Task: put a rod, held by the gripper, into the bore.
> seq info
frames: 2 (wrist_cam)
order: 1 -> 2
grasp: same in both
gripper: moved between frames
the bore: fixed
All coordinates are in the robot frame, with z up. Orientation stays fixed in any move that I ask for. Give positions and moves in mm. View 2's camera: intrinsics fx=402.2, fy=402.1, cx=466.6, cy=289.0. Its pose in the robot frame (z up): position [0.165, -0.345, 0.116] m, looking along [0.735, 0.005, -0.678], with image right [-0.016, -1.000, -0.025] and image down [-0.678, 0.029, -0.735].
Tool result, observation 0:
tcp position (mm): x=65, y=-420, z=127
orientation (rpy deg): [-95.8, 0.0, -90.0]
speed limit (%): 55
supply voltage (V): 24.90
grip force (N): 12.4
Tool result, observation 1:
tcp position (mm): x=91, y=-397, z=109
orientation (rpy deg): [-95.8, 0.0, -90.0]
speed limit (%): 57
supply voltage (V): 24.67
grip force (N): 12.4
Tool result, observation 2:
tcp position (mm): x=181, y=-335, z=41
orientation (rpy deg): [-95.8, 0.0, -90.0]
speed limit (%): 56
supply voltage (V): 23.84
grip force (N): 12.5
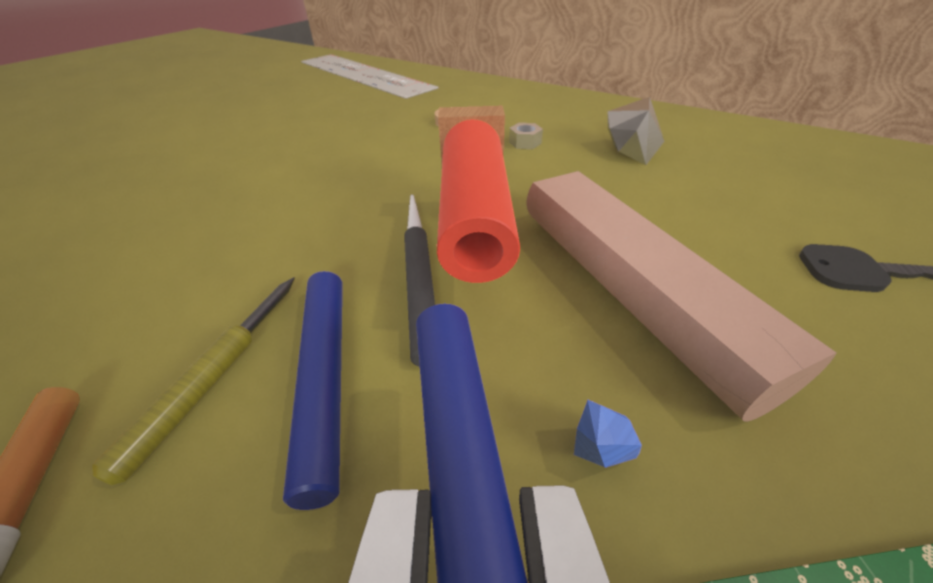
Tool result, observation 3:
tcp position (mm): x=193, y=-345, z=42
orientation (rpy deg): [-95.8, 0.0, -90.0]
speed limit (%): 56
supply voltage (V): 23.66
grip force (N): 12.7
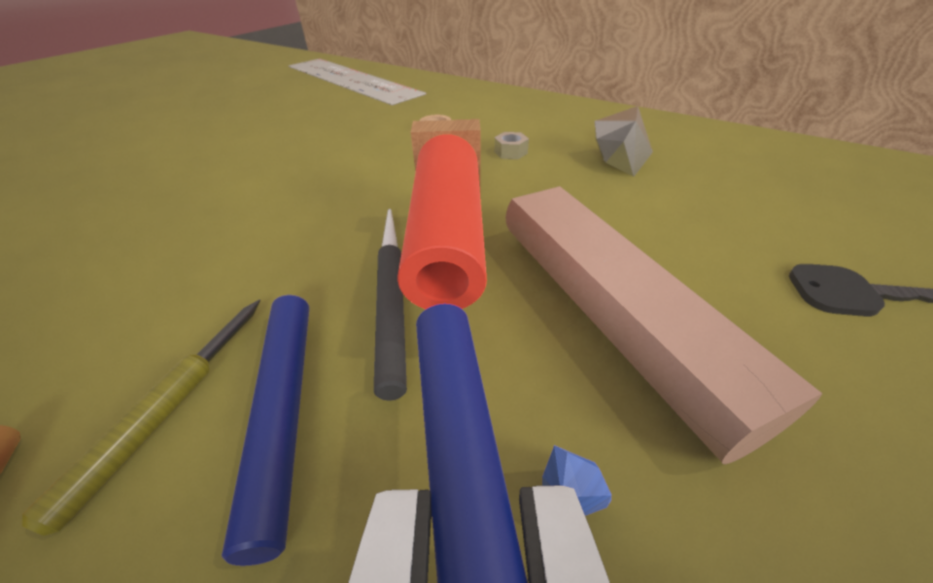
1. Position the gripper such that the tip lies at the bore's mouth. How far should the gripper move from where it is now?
x=15, y=0, z=0
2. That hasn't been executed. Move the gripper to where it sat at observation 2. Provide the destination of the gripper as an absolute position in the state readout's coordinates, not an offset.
x=181, y=-335, z=41
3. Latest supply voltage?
23.66 V
